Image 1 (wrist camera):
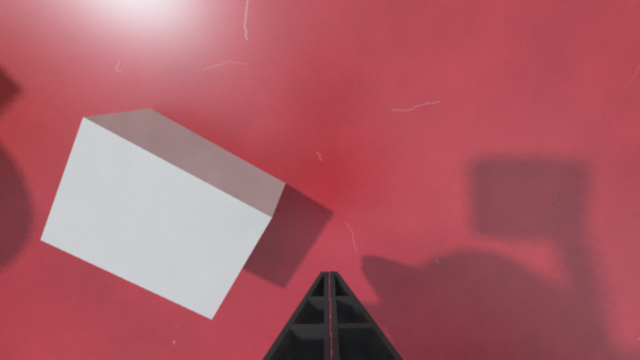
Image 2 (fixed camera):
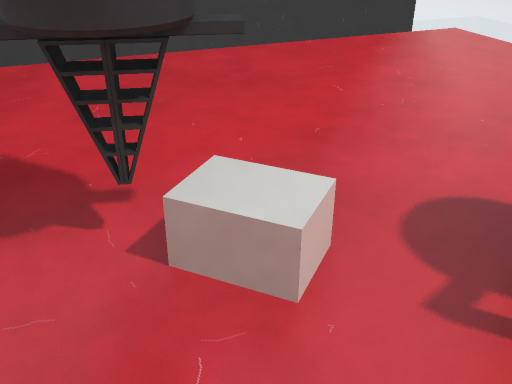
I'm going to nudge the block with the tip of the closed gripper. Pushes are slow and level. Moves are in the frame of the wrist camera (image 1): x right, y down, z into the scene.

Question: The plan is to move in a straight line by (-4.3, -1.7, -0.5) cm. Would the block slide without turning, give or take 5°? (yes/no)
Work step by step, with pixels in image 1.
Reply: The push goes from (329, 281) to (206, 238).
In image 1, it goes mostly left.
The center of mass is at (179, 207). Projected to the push's height, it's at (162, 222).
The push's line passes through the center of mass.
Pushing left, through the center of mass, slides it with almost no turn.
Answer: yes

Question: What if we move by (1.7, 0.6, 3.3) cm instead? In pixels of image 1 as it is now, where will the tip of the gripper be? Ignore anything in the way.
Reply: (364, 270)

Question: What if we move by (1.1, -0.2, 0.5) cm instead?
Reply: (358, 271)
